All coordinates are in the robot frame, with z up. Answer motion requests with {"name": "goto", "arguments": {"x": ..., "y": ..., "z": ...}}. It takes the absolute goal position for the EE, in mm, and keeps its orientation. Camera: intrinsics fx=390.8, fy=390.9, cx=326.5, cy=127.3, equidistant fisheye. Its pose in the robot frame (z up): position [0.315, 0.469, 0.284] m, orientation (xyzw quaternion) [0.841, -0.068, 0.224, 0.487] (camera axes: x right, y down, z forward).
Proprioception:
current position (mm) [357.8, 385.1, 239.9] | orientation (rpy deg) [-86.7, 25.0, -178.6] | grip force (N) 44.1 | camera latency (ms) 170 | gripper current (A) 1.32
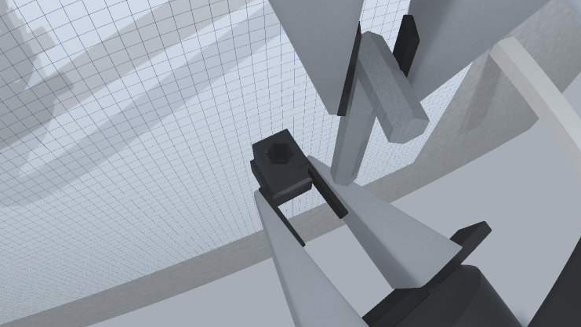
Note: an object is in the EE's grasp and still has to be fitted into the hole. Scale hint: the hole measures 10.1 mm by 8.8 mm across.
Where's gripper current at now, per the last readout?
1.32 A
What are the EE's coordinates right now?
[357.8, 385.1, 239.9]
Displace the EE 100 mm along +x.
{"name": "goto", "arguments": {"x": 457.8, "y": 385.1, "z": 239.9}}
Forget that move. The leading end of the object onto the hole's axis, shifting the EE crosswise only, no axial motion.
{"name": "goto", "arguments": {"x": 340.8, "y": 384.2, "z": 221.8}}
